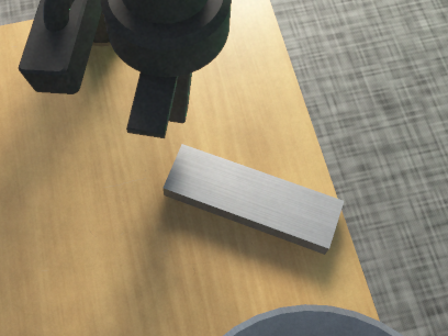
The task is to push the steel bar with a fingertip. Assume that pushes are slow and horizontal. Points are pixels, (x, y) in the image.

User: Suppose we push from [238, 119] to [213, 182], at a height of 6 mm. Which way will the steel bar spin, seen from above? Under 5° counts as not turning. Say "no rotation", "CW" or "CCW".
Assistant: CCW
